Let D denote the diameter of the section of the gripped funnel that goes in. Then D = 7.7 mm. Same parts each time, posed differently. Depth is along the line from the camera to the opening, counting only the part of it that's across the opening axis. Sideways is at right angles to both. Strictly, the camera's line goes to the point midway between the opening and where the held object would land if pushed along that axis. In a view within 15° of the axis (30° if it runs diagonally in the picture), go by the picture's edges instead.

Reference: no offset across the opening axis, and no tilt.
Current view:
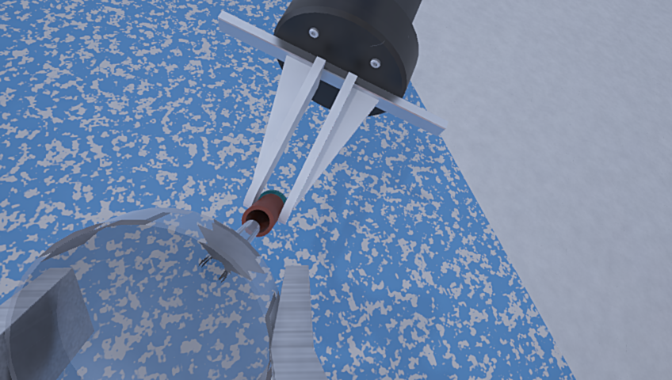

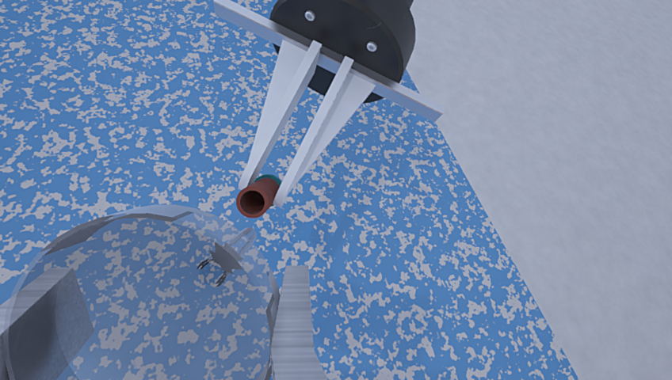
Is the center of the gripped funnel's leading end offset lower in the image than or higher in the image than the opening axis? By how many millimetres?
Lower, 11 mm
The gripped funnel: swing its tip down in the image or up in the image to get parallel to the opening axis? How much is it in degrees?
Up, 3°
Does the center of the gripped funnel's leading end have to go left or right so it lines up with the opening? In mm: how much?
Left, 1 mm
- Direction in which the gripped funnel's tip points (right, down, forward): [-0.04, -0.07, 1.00]

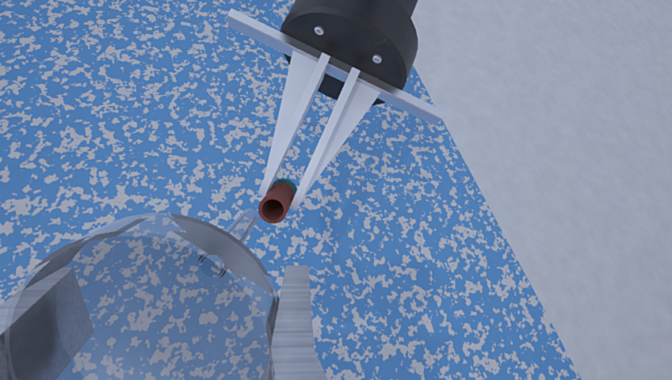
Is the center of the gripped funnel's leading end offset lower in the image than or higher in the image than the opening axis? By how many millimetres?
Higher, 5 mm
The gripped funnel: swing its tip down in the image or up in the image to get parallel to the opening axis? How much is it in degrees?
0°
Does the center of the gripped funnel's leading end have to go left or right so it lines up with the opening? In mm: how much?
Right, 4 mm
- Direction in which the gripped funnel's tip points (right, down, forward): [-0.03, -0.19, 0.98]

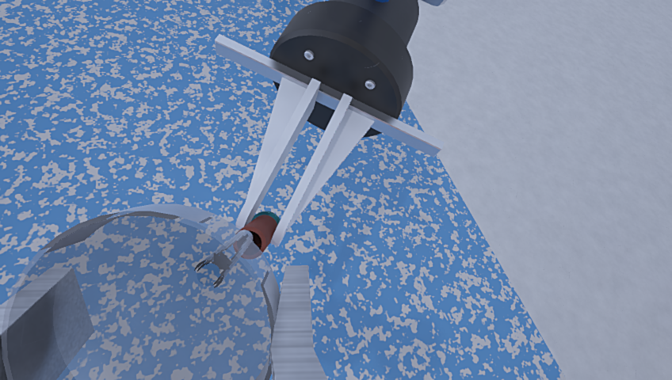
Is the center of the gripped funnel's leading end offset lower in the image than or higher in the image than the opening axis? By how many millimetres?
Higher, 4 mm
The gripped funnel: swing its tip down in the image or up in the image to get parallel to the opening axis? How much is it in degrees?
0°
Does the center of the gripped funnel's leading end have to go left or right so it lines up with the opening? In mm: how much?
0 mm
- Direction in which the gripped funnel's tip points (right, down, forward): [-0.06, -0.06, 1.00]

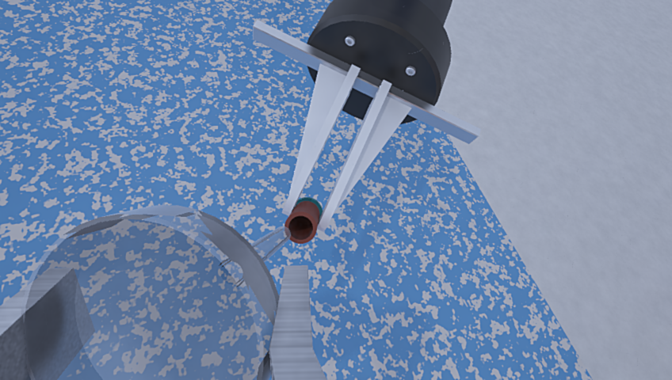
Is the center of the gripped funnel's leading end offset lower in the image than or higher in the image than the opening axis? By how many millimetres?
0 mm
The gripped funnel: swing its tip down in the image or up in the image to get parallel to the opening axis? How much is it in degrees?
0°
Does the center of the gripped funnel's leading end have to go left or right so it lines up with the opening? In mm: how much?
Right, 6 mm
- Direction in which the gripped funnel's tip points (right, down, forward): [0.14, -0.08, 0.99]

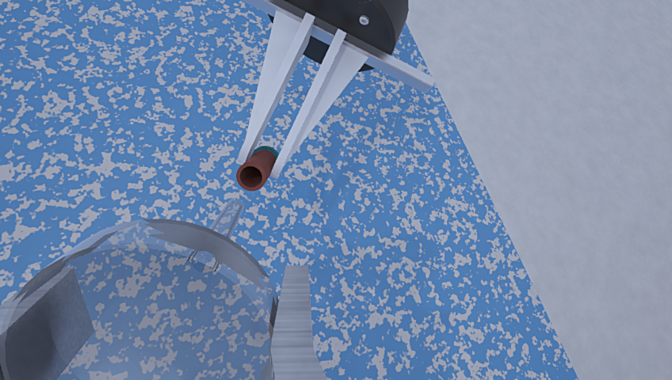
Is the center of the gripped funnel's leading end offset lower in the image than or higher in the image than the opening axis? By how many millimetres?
Lower, 4 mm
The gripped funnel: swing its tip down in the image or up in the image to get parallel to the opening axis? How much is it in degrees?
0°
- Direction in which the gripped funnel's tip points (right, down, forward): [-0.09, -0.26, 0.96]

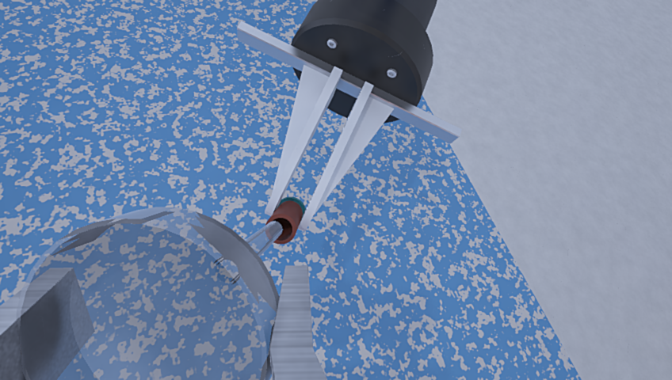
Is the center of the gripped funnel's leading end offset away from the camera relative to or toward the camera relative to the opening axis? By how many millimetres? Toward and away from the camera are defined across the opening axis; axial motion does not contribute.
Toward, 3 mm
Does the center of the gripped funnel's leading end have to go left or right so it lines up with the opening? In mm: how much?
Right, 2 mm
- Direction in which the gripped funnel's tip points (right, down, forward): [0.09, -0.11, 0.99]

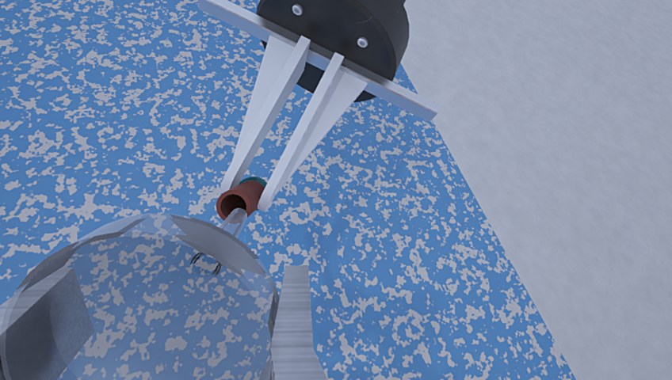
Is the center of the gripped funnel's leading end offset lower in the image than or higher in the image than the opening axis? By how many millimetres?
Lower, 3 mm
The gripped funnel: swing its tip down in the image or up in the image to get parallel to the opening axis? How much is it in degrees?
Down, 4°
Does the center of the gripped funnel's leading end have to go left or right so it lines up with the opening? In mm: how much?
Left, 3 mm
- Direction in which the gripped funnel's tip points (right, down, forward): [-0.08, -0.19, 0.98]
